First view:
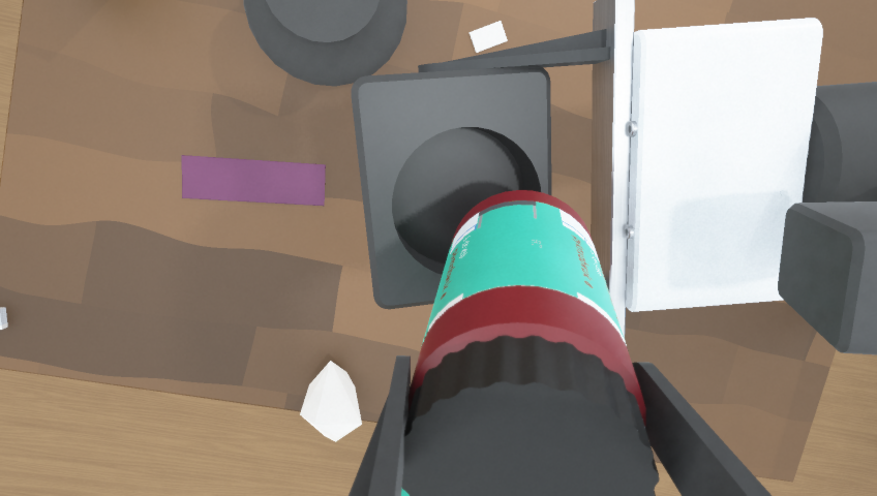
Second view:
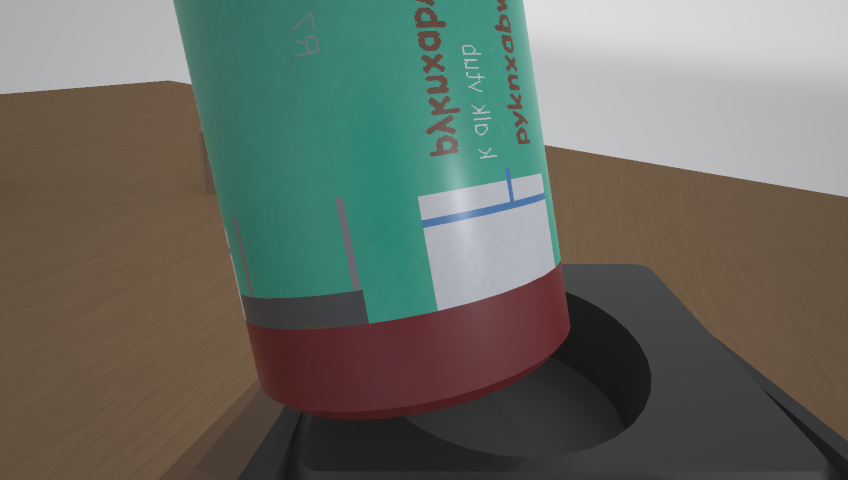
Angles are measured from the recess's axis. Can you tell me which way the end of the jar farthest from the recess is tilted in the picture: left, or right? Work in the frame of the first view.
Left

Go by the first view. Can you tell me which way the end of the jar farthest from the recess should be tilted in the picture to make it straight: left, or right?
Right

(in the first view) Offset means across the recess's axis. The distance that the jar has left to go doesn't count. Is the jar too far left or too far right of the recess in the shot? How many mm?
Right, 15.6 mm

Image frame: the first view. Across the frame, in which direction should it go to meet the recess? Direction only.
left

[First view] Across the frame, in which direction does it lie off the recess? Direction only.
right

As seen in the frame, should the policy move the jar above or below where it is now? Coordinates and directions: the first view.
Above

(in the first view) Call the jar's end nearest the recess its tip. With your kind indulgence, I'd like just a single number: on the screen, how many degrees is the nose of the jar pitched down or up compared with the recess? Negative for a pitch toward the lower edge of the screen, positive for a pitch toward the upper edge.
+11°

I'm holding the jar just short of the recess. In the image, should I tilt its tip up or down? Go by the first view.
Down
